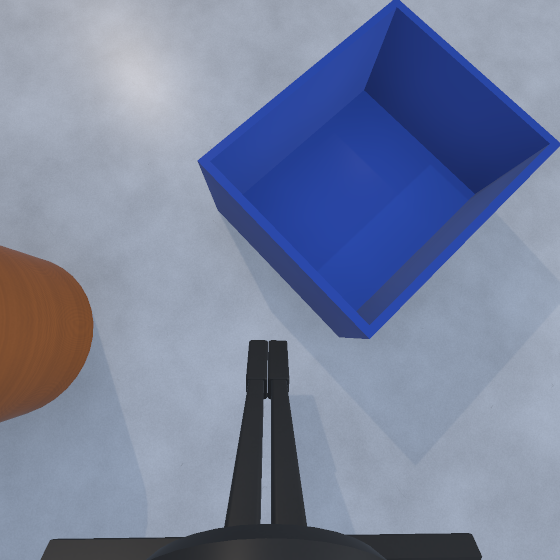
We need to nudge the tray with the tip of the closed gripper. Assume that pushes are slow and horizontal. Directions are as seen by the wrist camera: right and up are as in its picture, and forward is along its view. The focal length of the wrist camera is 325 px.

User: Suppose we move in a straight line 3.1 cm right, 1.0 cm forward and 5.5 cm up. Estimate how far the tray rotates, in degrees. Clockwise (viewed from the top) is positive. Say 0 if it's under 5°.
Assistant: 0

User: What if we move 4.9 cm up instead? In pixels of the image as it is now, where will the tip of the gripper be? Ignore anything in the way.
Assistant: [268, 254]

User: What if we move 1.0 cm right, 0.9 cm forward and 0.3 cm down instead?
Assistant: [288, 351]

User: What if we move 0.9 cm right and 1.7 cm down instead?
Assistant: [286, 383]

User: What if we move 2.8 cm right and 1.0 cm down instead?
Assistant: [323, 370]

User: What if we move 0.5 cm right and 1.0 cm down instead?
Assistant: [277, 370]
